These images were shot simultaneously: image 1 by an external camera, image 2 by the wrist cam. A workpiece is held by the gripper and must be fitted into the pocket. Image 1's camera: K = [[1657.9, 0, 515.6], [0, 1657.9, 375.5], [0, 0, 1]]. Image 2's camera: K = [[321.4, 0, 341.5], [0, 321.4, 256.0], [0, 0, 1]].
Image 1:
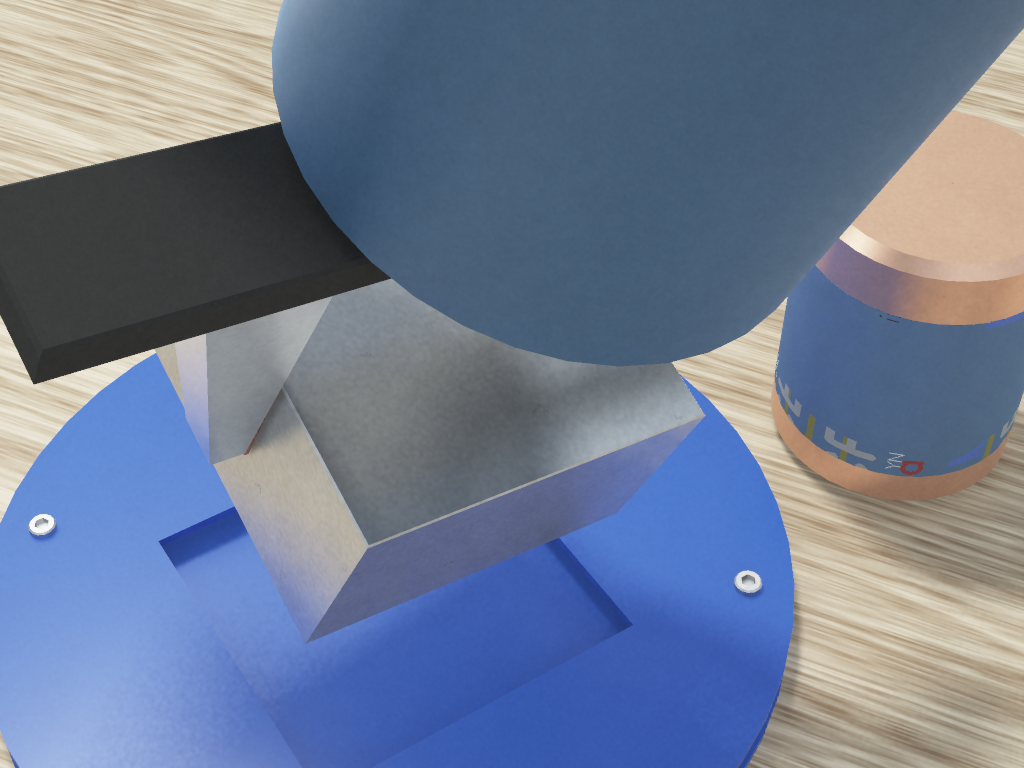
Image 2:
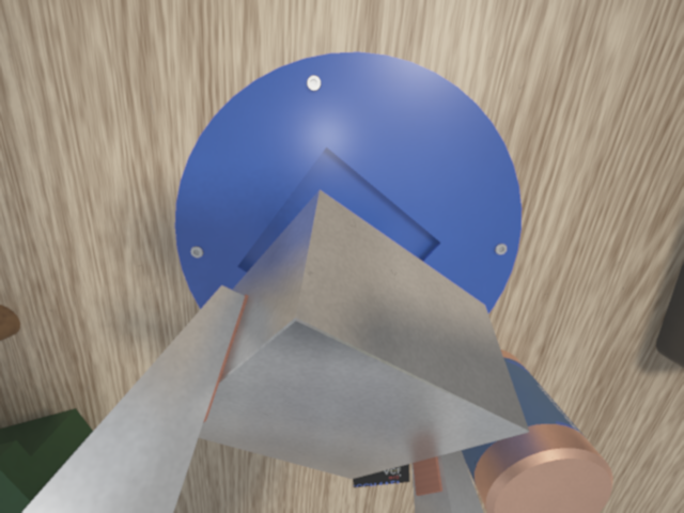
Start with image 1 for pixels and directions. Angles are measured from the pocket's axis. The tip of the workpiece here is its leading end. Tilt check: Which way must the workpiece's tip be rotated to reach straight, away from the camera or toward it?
The tip must be rotated 15° toward the camera.
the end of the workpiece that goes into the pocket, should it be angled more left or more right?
right
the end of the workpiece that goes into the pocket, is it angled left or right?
left
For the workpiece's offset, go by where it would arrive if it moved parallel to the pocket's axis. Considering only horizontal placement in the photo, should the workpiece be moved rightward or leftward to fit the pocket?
It should be moved leftward.
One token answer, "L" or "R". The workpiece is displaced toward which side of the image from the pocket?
R
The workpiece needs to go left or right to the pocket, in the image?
Left
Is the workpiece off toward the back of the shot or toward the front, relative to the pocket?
Toward the front
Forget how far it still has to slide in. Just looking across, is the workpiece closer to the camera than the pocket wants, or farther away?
closer
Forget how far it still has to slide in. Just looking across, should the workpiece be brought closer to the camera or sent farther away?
farther away
